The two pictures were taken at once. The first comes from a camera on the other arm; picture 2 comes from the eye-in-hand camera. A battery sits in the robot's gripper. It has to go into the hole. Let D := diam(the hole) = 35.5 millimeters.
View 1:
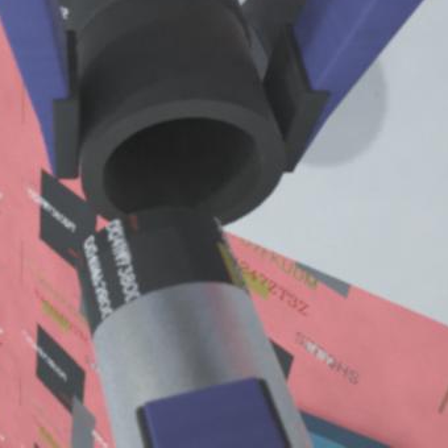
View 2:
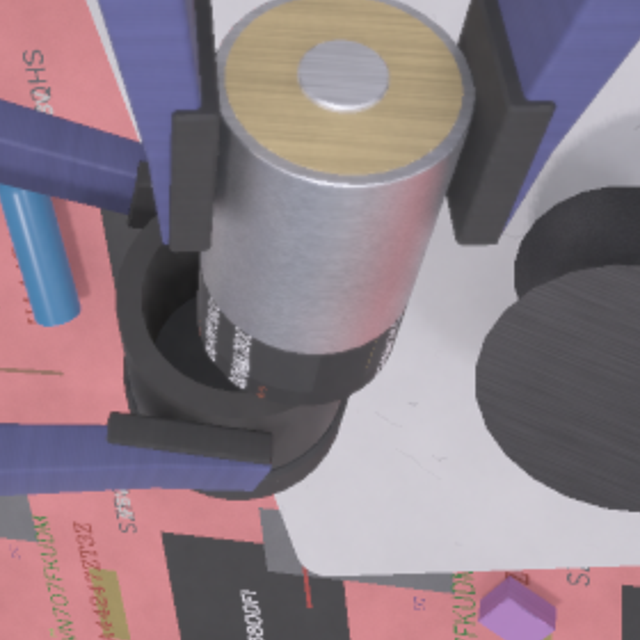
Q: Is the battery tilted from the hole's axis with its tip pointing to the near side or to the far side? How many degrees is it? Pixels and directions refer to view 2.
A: near side, 9 degrees

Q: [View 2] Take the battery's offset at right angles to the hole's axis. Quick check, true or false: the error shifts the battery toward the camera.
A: True

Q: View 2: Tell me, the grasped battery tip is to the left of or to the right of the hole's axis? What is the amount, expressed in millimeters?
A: right, 10 mm

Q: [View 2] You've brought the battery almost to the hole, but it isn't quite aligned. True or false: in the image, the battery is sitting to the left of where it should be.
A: False

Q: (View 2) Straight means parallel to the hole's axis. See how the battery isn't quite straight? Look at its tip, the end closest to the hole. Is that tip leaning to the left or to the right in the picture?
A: Left

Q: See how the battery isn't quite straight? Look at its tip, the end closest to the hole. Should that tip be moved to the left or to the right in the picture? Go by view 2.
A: Right
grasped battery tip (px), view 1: [149, 252]
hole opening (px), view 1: [182, 175]
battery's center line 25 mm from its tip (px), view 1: [183, 360]
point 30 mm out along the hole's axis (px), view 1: [205, 293]
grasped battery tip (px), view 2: [295, 316]
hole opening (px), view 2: [238, 297]
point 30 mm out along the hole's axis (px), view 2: [241, 227]
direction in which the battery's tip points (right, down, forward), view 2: [0.04, 0.58, 0.81]
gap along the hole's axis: 13 mm
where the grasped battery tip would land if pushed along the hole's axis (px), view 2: [291, 343]
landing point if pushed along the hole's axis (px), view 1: [142, 204]
